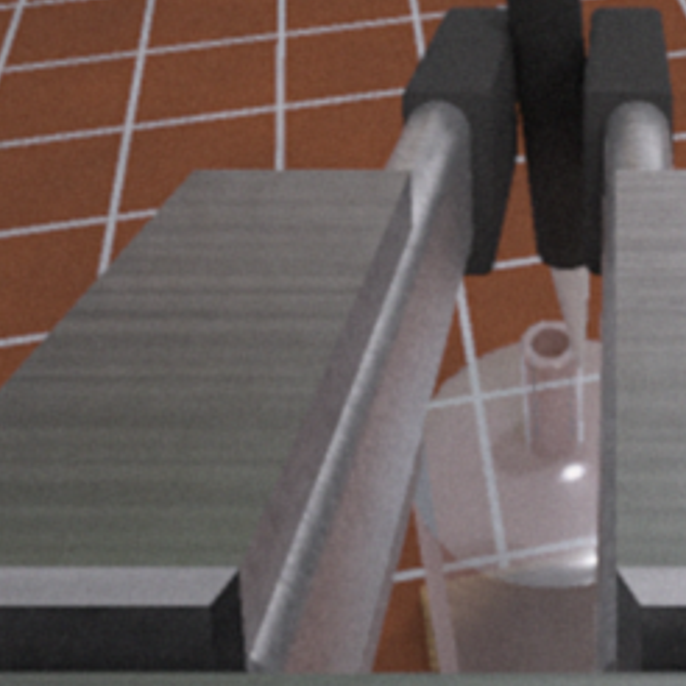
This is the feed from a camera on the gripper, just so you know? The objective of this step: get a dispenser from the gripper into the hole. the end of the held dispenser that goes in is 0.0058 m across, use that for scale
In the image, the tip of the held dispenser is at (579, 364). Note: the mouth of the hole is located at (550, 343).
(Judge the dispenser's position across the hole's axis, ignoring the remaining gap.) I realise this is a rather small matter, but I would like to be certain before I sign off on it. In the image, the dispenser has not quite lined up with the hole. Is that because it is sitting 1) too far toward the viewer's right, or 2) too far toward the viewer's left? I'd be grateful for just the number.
1

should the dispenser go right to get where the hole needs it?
no

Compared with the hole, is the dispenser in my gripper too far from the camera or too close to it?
It's too close to the camera.

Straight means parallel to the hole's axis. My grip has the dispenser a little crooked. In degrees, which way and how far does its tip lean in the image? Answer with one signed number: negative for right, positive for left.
-2.6°

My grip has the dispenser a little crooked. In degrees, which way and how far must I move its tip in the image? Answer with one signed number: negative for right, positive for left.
2.6°
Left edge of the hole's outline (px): (530, 343)
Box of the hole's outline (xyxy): [530, 327, 569, 358]
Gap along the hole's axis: 13.9 mm
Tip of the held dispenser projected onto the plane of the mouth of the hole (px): (581, 422)
